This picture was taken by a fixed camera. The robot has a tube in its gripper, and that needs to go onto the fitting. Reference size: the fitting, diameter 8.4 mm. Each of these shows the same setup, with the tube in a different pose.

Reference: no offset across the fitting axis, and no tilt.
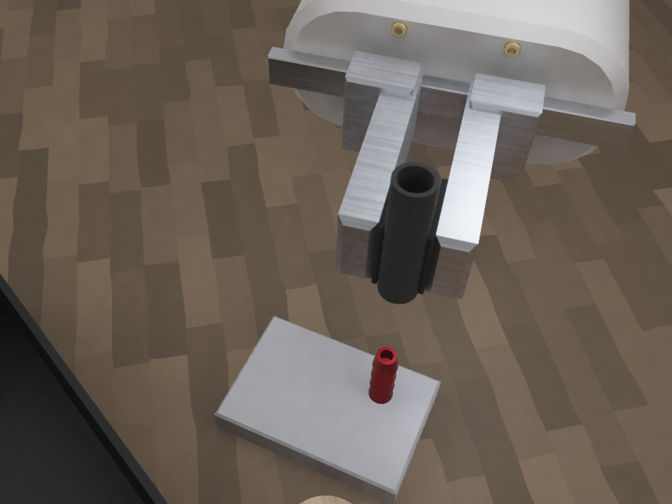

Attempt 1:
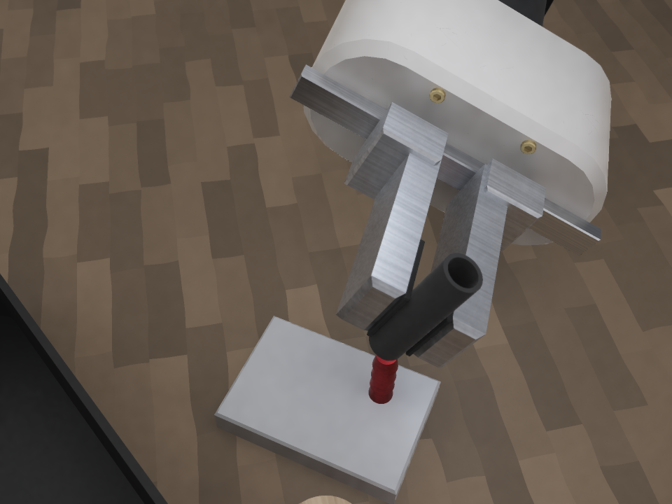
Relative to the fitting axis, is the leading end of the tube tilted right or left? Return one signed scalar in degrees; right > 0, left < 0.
-22
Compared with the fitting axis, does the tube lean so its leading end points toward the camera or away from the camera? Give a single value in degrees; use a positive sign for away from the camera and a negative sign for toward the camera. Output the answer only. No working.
1
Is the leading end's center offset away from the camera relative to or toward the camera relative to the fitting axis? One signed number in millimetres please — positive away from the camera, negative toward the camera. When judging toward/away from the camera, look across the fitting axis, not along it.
-5.9
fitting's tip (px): (386, 355)

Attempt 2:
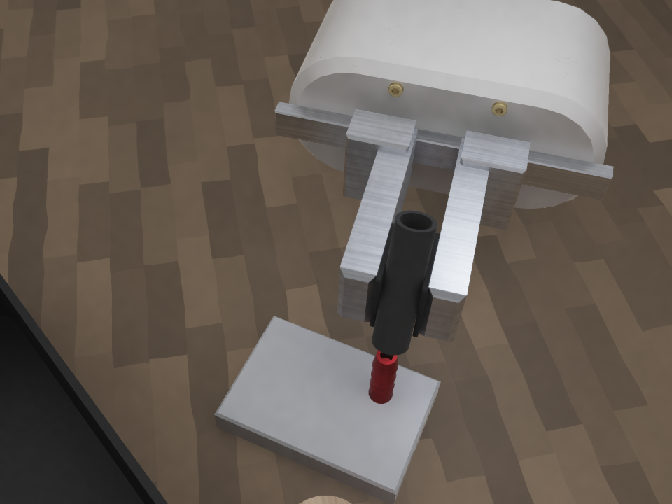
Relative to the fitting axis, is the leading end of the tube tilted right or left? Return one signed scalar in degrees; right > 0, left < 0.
-2
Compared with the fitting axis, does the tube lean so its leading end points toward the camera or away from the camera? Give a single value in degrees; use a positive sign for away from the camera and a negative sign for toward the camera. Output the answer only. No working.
-19
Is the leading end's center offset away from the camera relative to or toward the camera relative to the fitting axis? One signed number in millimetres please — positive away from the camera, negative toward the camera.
-3.5
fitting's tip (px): (386, 355)

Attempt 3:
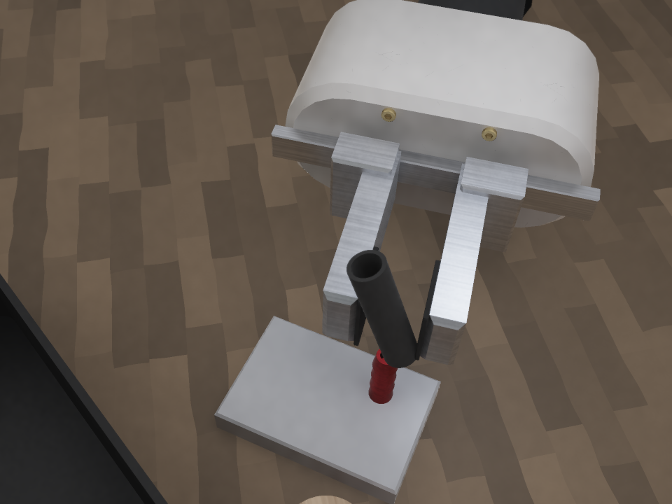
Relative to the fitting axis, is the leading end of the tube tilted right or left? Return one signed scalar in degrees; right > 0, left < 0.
19
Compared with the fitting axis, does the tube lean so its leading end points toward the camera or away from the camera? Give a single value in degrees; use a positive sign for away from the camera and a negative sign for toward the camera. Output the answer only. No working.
0
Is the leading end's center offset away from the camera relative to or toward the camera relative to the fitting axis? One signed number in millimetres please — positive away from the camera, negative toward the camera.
-0.1
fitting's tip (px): (386, 355)

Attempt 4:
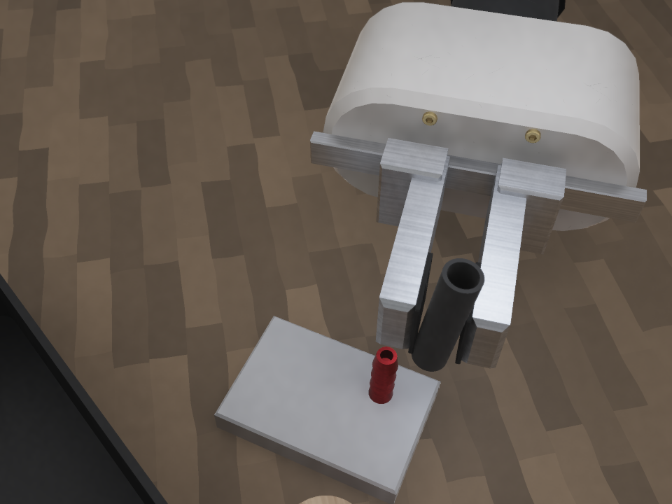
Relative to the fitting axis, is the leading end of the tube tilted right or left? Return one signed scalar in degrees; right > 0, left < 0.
-5
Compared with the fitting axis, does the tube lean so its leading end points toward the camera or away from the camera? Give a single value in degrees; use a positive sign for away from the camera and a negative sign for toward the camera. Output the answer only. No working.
0
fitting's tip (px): (386, 355)

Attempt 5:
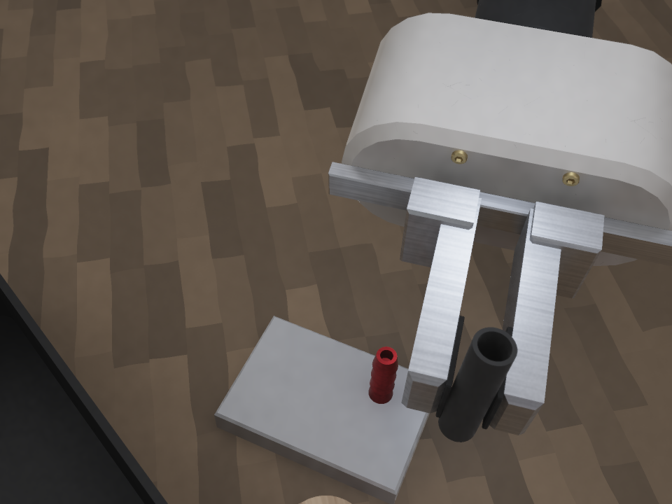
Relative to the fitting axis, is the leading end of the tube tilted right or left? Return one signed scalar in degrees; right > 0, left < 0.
-3
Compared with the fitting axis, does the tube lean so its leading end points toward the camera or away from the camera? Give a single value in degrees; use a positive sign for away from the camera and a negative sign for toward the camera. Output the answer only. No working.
-2
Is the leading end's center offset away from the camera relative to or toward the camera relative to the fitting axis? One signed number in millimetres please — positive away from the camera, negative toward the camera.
-17.7
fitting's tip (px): (386, 355)

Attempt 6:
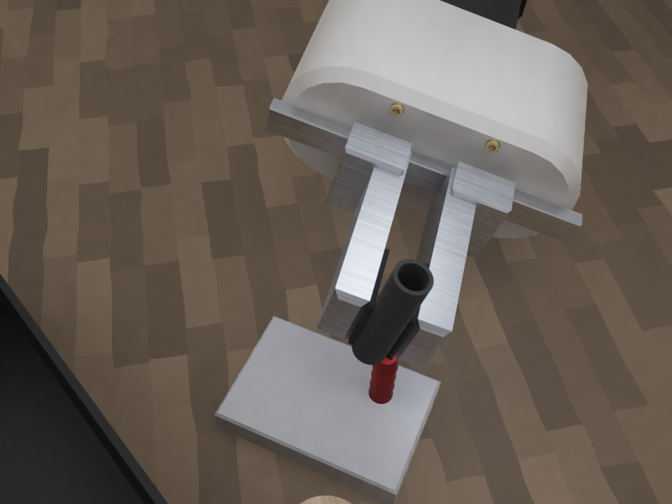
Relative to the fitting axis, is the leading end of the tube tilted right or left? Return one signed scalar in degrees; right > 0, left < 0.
-13
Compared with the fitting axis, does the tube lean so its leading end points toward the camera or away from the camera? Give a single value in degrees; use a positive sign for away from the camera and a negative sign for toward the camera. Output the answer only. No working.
2
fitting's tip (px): (386, 355)

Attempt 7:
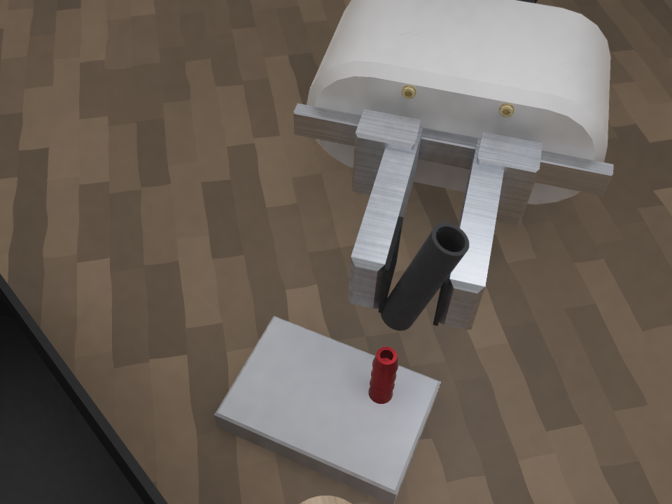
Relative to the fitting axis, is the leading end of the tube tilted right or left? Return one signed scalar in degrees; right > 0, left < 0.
-15
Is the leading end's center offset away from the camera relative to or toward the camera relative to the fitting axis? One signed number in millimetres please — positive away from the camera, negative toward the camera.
13.3
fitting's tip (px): (386, 355)
